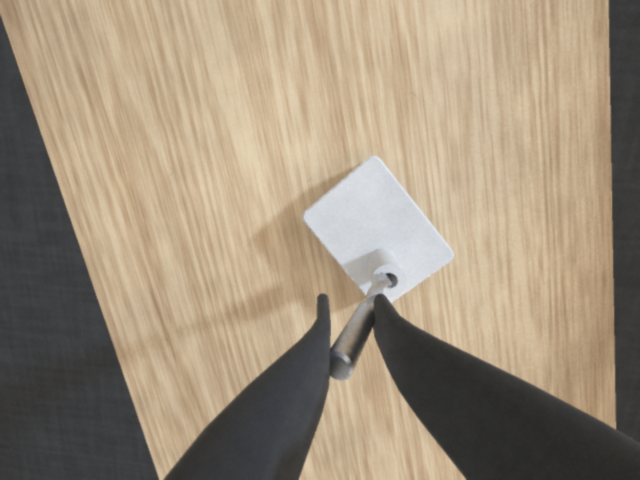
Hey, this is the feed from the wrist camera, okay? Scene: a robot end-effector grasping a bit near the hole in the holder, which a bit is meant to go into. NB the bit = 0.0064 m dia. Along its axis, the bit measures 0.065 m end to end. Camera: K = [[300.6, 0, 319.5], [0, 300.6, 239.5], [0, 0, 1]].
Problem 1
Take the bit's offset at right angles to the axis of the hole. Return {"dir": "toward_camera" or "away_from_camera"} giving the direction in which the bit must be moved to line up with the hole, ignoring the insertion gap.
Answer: {"dir": "away_from_camera"}
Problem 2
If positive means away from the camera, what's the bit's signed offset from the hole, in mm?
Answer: -2 mm
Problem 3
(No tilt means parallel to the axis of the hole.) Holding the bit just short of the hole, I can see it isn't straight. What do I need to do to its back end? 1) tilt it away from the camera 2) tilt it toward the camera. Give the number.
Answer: 1
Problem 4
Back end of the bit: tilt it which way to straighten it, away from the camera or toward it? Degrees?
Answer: Away from the camera, 6°
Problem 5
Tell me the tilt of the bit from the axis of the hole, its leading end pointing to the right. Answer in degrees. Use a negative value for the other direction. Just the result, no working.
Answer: 13
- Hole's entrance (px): (389, 281)
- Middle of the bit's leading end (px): (385, 278)
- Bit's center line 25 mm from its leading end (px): (373, 300)
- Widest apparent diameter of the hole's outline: 17 px
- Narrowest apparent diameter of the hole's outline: 16 px
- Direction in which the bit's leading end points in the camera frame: [0.35, -0.16, 0.92]
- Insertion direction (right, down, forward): [0.11, -0.20, 0.97]
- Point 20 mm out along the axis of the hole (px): (395, 300)
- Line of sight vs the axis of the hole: 20°
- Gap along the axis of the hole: 0.002 m
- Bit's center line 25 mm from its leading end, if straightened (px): (393, 304)
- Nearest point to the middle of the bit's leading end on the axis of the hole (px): (389, 282)
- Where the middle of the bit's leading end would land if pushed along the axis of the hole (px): (384, 277)
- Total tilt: 14°
